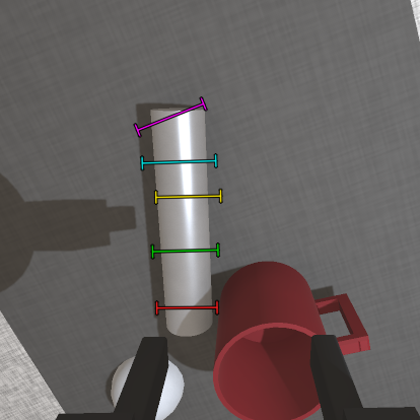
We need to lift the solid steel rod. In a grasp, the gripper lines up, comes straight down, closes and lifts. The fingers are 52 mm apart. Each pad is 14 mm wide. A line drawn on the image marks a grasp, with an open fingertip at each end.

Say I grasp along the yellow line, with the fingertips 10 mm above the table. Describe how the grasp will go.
It swings in the fingers, since they grip too far from its center of mass.
